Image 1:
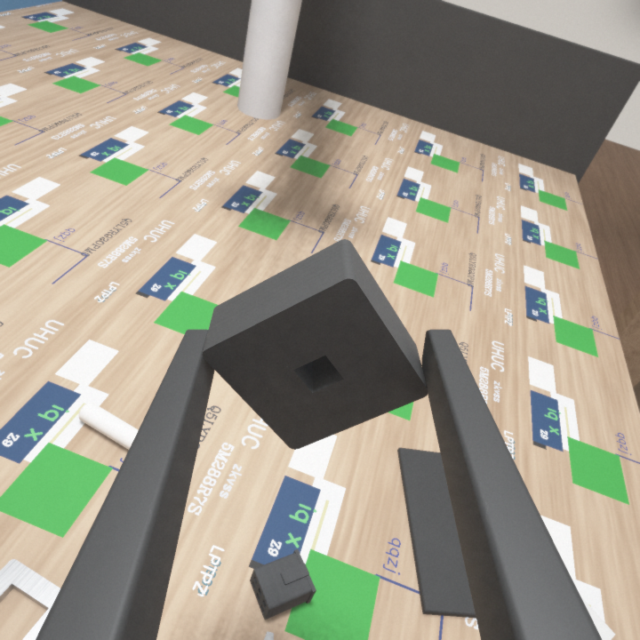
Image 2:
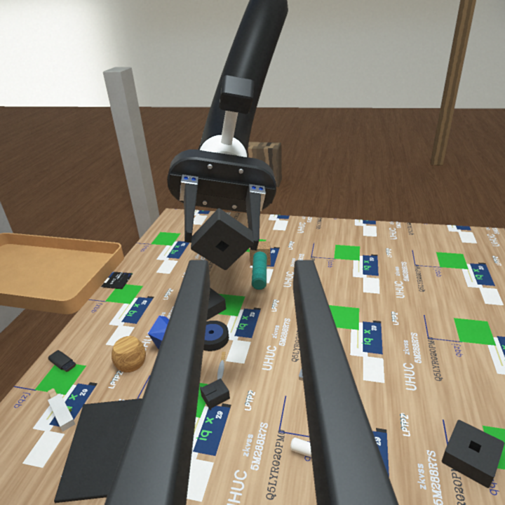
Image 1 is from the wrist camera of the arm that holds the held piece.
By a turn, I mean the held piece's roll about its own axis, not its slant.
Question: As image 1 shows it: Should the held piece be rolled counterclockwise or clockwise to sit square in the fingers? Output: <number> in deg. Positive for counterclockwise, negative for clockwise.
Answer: -31
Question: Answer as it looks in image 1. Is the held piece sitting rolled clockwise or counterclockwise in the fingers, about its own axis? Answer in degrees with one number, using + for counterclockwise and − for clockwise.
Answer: 31
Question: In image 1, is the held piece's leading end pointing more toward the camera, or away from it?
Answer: away
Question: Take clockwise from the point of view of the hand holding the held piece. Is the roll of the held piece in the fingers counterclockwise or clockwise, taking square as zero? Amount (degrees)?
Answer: counterclockwise, 31°
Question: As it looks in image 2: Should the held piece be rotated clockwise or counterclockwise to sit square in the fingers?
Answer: counterclockwise
